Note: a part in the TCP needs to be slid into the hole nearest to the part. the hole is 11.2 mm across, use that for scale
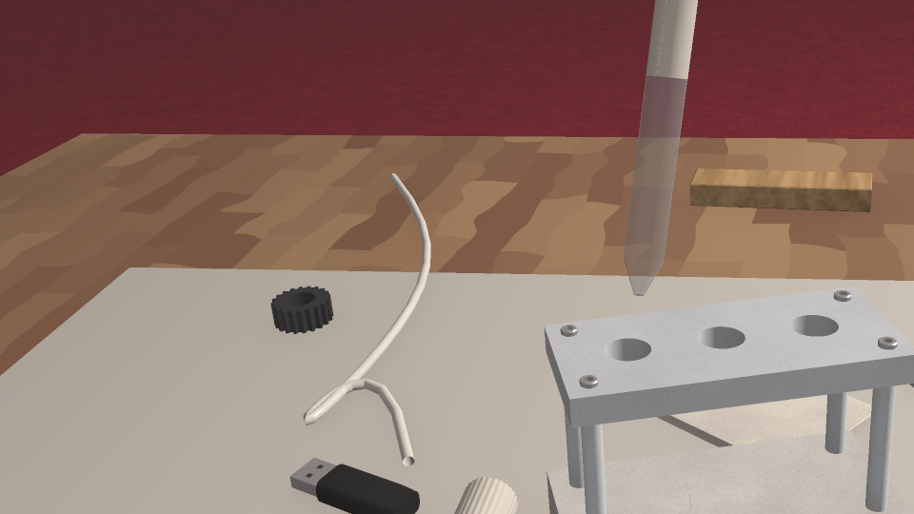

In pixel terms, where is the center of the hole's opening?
[627, 349]

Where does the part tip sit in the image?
[638, 295]

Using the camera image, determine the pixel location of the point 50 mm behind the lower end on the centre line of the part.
[666, 79]

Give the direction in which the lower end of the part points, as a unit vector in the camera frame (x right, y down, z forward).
[-0.10, 0.98, 0.17]

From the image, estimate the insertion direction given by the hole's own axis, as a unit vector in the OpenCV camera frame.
[0.10, 0.91, 0.40]

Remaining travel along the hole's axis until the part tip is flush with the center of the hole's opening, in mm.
15.0 mm

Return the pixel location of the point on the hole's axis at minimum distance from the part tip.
[625, 293]

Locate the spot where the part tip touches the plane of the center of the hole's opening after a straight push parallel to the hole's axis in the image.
[640, 351]

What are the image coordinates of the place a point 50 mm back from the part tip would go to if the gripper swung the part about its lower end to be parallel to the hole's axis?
[631, 86]

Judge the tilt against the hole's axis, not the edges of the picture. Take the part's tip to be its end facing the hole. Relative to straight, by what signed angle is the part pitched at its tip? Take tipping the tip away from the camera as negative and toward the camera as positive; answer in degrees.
+15°

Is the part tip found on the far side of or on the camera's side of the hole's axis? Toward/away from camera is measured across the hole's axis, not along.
camera's side

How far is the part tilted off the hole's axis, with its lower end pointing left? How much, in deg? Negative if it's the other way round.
+9

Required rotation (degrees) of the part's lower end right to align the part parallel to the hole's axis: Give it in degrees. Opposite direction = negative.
+9
